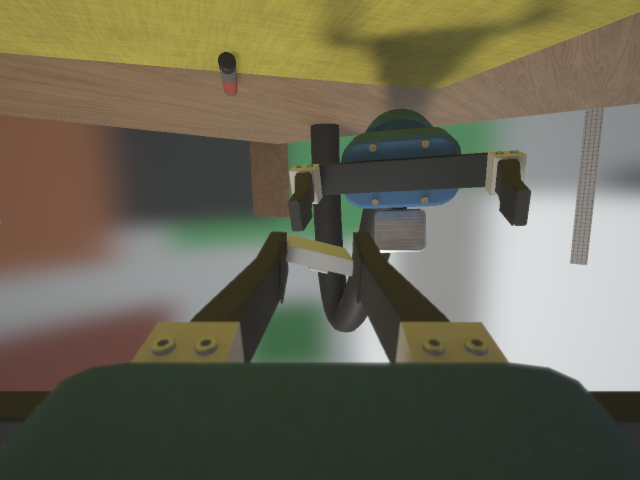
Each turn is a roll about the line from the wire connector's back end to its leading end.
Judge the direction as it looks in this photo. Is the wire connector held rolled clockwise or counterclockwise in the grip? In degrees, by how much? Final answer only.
17° clockwise
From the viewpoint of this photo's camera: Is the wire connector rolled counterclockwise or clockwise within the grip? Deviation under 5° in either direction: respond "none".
clockwise
